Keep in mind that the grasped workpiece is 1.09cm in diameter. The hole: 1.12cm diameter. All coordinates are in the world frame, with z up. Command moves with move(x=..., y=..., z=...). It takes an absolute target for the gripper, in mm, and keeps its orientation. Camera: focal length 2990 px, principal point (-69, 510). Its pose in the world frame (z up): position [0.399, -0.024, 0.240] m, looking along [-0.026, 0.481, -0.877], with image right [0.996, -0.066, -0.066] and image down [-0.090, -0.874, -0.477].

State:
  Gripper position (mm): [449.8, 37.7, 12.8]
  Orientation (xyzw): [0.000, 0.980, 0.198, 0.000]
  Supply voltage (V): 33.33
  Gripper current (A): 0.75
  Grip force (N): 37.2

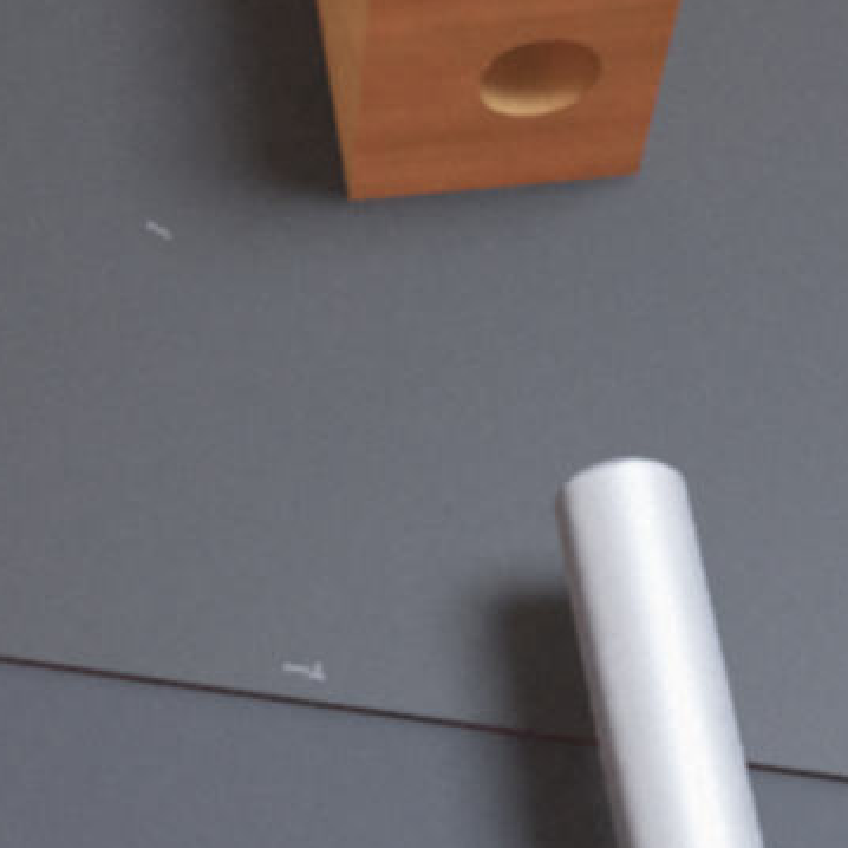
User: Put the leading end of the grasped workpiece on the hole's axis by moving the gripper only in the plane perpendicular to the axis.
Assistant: move(x=449.8, y=37.7, z=14.6)
